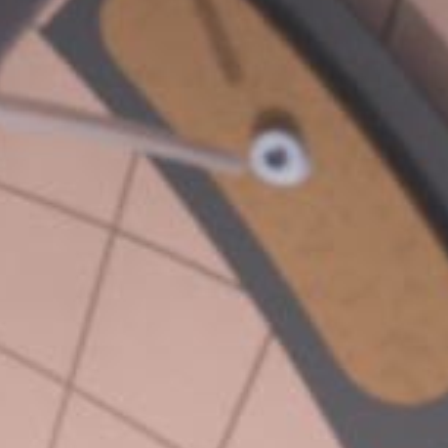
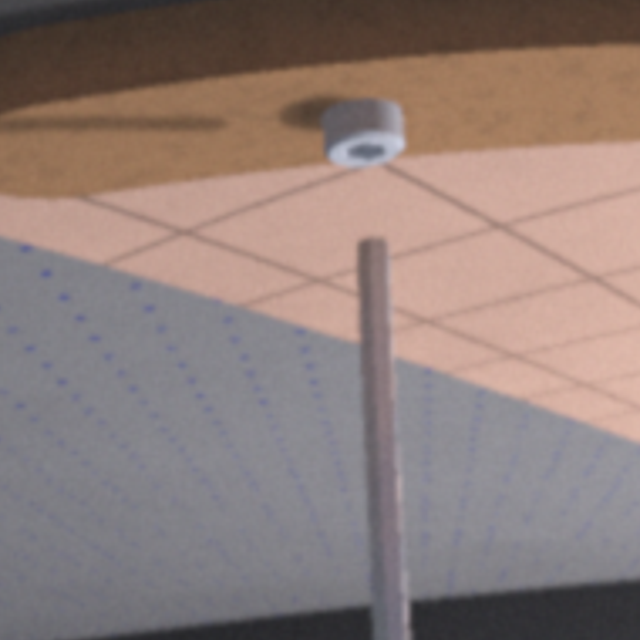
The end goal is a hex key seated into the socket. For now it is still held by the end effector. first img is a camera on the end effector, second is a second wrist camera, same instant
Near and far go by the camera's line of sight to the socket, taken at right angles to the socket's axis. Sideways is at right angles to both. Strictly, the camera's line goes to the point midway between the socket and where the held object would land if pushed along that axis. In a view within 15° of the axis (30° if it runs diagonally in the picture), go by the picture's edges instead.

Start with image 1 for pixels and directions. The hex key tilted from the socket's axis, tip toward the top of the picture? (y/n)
no
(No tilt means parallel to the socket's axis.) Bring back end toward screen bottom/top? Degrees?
Toward screen bottom, 4°
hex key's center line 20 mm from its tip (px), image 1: (152, 140)
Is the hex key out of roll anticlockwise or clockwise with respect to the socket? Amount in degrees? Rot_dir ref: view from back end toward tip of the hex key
Can't tell exactly from this view: probably between 10 degrees clockwise and 20 degrees anticlockwise. I'd look again from closer, or from another side.
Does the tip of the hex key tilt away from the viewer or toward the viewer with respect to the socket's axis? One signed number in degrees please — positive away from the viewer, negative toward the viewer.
0
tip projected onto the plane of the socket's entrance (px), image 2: (366, 164)
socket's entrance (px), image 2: (364, 152)
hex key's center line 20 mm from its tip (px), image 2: (382, 461)
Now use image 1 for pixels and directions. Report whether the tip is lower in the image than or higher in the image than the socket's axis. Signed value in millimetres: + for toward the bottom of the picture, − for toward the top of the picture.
2
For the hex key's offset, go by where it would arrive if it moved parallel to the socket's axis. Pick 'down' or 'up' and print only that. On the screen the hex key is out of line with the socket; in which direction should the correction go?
up
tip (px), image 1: (235, 164)
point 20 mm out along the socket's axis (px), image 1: (204, 141)
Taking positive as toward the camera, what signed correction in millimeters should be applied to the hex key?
+2 mm
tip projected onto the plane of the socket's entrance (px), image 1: (259, 168)
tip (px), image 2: (372, 242)
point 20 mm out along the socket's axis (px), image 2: (382, 369)
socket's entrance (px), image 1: (274, 156)
